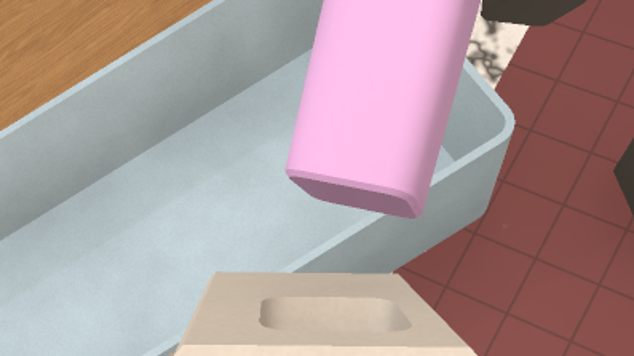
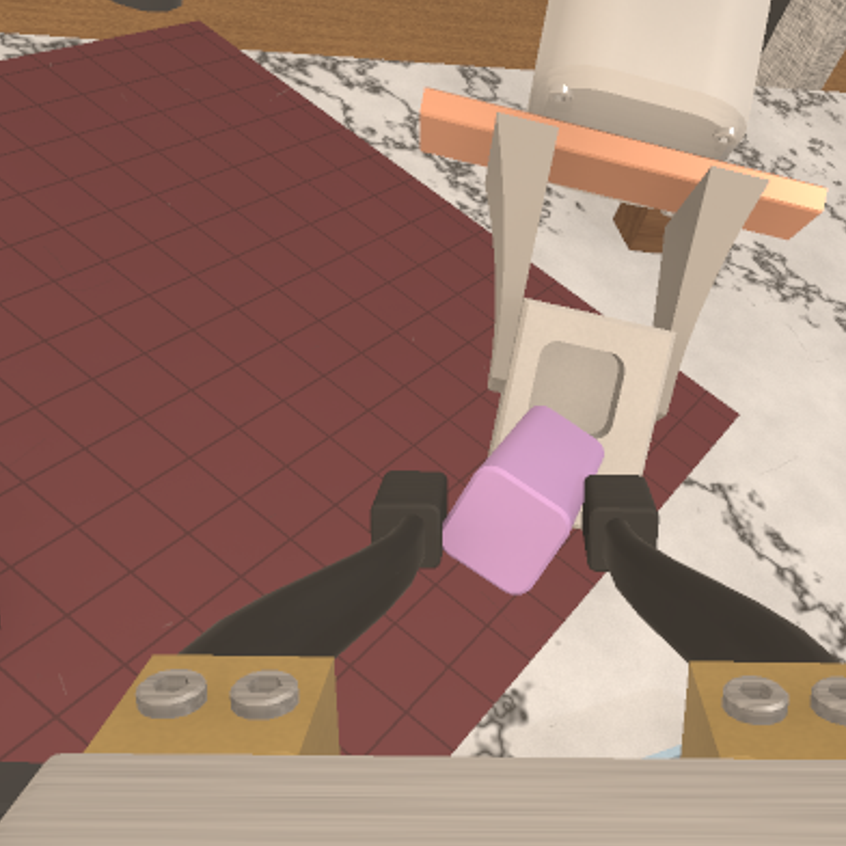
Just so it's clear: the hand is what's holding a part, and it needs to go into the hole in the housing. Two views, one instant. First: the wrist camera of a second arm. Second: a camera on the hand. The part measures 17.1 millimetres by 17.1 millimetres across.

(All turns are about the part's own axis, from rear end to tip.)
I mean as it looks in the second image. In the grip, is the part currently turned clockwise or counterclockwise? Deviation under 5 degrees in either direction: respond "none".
clockwise

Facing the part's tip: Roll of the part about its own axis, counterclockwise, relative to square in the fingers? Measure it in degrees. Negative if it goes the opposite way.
31

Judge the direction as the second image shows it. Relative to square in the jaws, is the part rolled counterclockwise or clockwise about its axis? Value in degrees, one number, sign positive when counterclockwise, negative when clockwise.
-31
